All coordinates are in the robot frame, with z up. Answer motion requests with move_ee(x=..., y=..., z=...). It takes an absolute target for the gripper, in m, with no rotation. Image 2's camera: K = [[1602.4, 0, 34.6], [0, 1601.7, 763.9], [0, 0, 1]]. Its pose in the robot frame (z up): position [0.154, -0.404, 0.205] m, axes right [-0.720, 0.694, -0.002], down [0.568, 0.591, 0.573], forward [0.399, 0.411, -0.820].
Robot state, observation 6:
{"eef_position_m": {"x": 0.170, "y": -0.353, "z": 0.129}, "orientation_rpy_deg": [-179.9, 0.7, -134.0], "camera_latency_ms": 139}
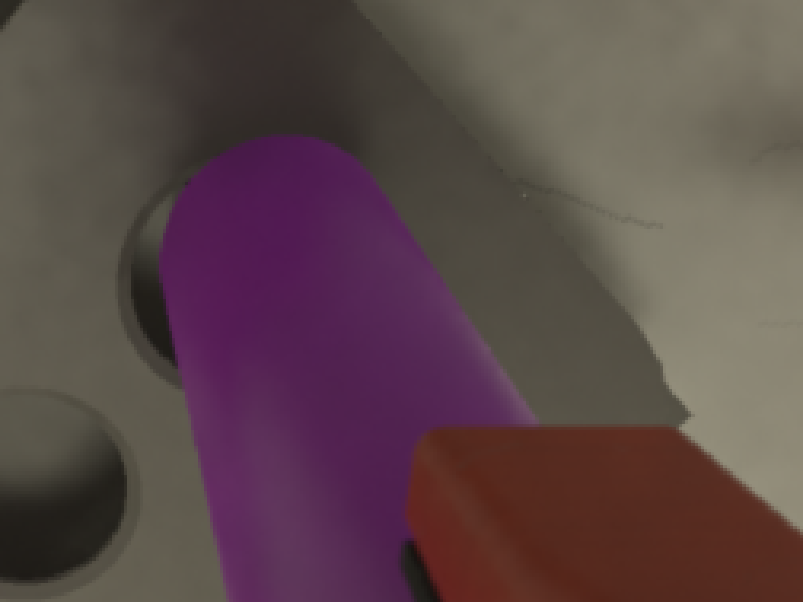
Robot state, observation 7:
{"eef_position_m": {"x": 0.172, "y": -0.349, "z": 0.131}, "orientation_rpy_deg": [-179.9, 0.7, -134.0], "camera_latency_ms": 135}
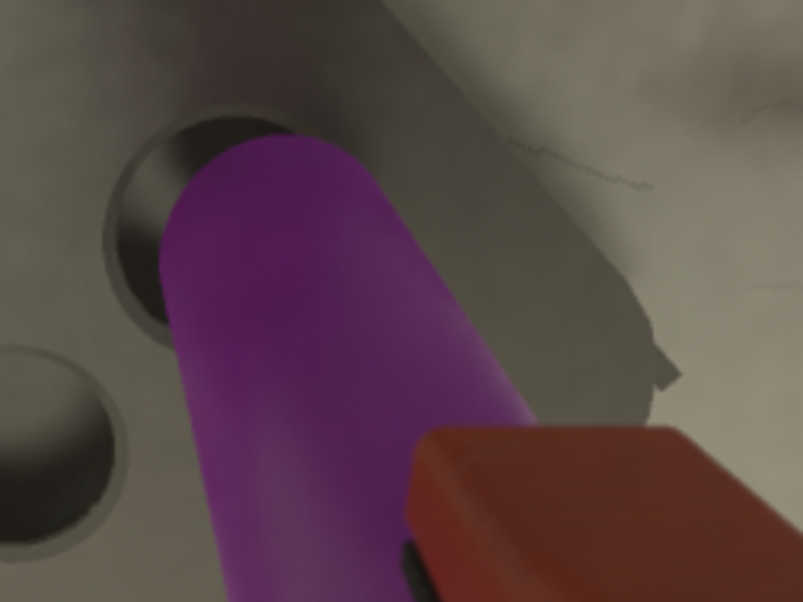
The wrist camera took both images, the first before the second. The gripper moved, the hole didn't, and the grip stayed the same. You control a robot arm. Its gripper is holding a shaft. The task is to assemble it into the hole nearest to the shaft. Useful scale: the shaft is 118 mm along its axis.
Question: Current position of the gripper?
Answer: {"x": 0.172, "y": -0.349, "z": 0.131}
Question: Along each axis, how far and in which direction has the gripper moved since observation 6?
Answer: {"x": 0.002, "y": 0.004, "z": 0.002}
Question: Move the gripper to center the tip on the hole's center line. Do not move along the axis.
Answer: move_ee(x=0.175, y=-0.351, z=0.131)
